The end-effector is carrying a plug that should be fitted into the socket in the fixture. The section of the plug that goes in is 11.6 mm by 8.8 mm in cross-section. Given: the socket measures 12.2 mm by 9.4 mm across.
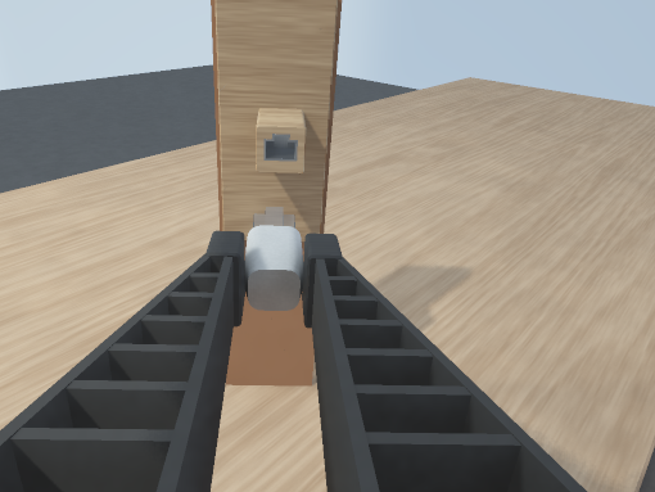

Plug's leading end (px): [274, 224]
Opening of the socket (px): [280, 150]
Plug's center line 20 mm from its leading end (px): [274, 255]
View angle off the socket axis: 17 degrees
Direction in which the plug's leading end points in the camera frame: [-0.03, -0.52, 0.86]
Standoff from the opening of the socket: 73 mm
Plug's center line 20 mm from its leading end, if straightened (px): [273, 256]
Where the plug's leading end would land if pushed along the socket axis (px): [275, 149]
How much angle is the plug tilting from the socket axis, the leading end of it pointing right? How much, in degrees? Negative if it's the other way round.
-1
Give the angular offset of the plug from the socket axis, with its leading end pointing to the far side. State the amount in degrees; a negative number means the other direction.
1
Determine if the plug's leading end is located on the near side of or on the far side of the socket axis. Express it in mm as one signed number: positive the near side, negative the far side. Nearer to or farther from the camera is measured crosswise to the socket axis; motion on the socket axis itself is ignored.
0
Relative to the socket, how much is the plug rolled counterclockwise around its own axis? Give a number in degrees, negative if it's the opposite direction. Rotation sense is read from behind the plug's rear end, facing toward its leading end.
0
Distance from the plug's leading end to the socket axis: 2 mm
